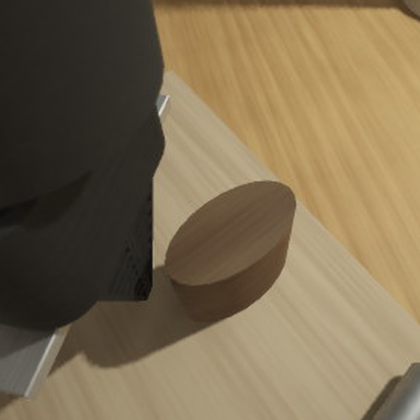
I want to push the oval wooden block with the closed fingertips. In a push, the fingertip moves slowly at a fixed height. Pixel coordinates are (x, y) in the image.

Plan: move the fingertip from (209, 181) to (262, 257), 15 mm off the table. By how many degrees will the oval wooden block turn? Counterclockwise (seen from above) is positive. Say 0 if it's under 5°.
-55
